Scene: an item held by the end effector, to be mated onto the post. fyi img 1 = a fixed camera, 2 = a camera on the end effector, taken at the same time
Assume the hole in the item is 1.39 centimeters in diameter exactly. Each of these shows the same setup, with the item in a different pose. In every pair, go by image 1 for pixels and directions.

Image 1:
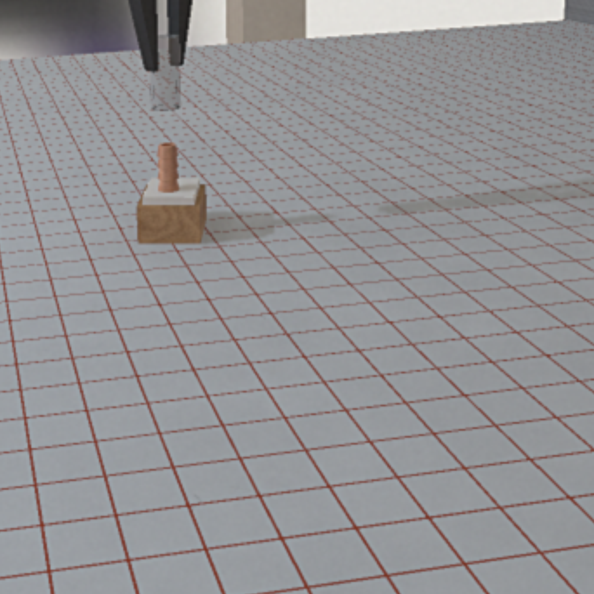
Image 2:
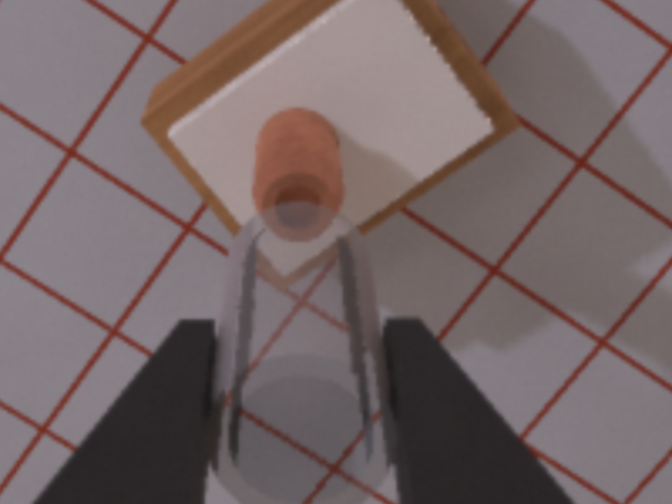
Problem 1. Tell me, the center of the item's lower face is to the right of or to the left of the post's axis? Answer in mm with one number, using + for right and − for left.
0.0
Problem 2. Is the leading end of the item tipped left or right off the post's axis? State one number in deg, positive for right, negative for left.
0
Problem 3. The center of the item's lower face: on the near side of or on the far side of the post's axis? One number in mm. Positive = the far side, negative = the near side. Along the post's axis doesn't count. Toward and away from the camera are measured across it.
0.0
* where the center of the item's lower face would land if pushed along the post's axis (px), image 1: (167, 144)

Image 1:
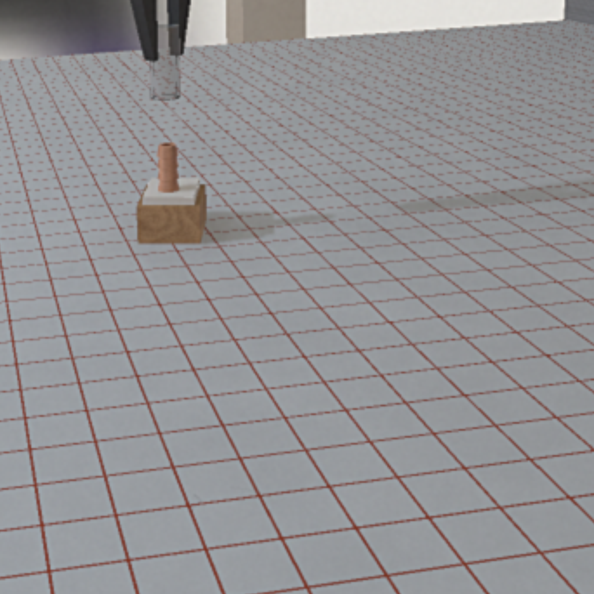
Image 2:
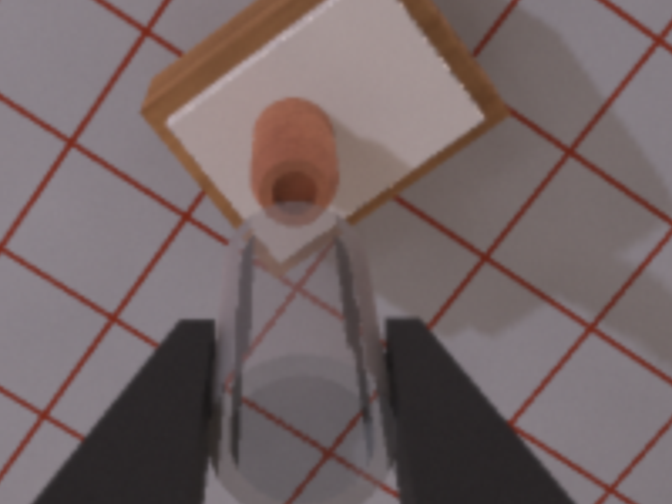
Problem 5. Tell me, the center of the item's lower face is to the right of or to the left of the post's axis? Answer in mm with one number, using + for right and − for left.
-0.1
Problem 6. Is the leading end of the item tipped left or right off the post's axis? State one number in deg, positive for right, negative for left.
0
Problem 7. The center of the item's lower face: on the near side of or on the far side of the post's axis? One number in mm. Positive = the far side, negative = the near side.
-0.1
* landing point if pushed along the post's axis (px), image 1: (167, 144)

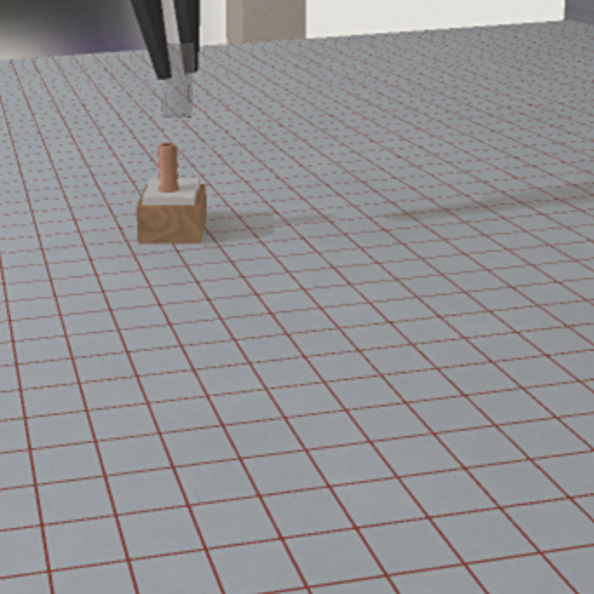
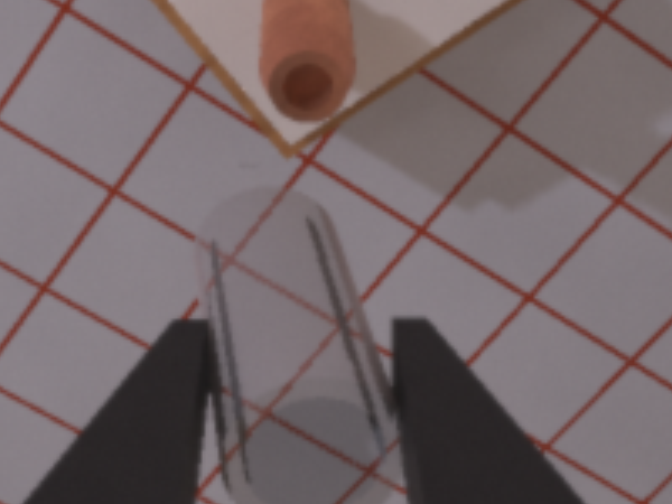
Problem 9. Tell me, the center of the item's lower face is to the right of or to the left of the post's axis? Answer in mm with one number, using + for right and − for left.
6.2
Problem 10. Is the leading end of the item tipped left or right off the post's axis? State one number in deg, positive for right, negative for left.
-3
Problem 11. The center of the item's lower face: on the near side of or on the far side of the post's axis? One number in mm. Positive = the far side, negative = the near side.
-13.2
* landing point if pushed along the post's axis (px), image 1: (177, 149)

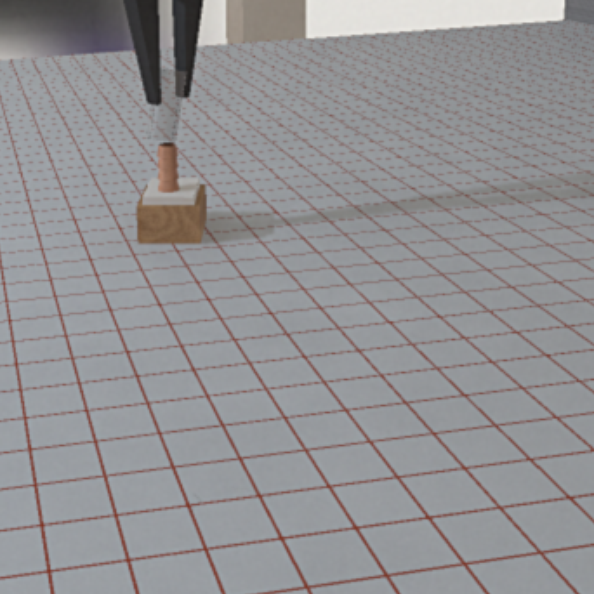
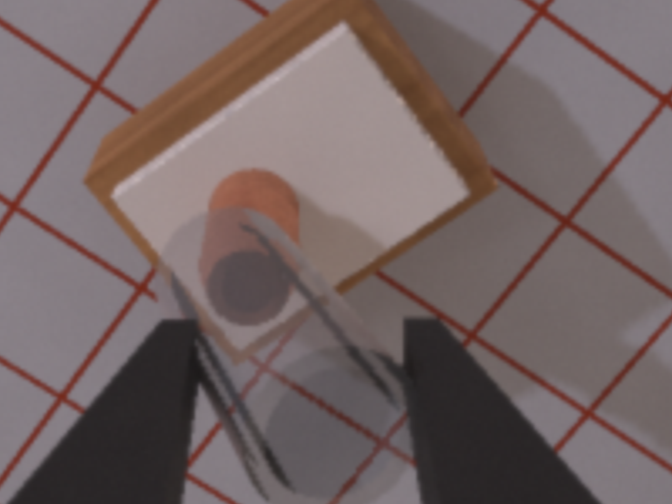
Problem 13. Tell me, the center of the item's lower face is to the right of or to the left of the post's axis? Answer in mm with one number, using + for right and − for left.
-3.9
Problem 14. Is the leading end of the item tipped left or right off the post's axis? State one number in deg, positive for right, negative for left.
-11
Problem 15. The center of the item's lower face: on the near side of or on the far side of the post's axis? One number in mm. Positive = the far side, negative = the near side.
0.1
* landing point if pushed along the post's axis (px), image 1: (160, 144)

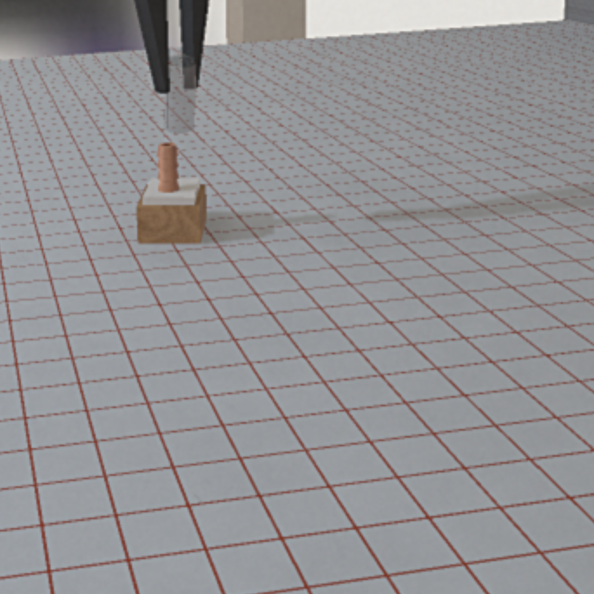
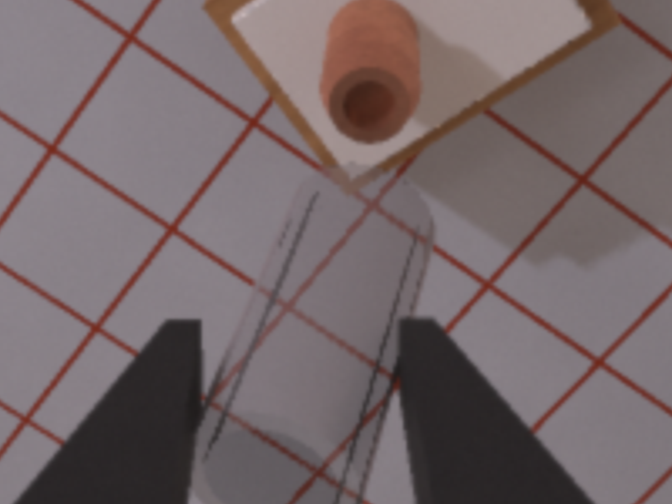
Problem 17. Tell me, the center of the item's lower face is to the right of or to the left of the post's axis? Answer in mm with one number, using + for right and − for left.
7.6
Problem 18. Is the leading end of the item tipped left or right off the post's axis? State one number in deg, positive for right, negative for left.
-2
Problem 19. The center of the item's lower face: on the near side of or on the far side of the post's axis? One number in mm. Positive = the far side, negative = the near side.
-7.7
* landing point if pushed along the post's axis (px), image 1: (180, 147)

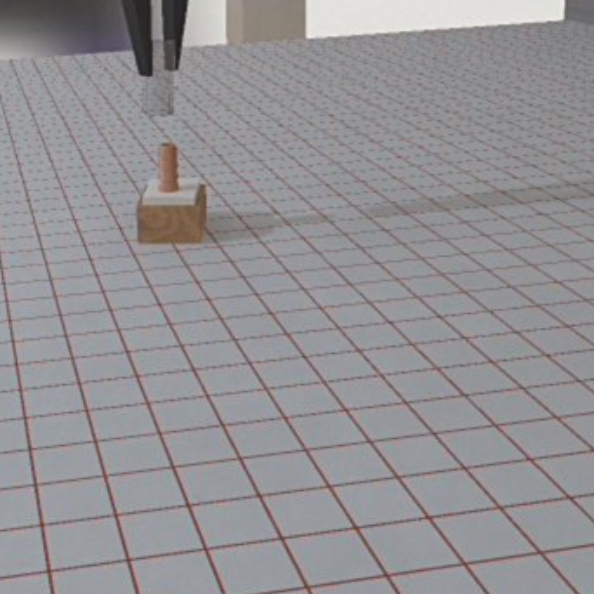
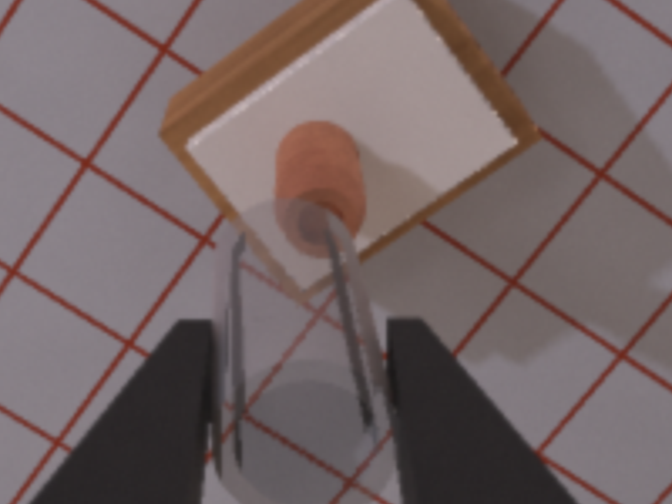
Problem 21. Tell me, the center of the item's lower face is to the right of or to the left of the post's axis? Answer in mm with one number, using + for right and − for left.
-4.8
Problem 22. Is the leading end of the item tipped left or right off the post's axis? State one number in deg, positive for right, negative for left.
-3
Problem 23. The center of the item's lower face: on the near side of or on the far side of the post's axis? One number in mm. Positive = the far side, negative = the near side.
-2.1
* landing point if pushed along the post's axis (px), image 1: (159, 145)
